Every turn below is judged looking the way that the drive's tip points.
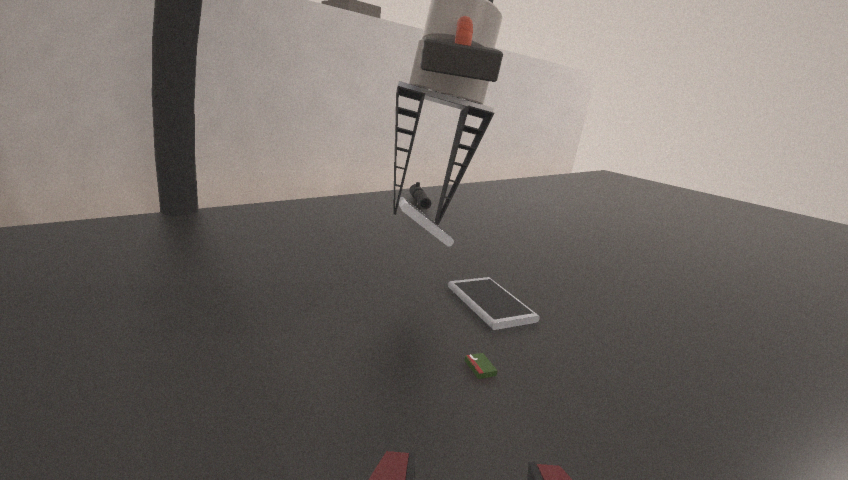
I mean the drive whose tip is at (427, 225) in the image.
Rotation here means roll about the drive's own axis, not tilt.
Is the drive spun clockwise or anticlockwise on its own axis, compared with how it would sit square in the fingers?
Anticlockwise
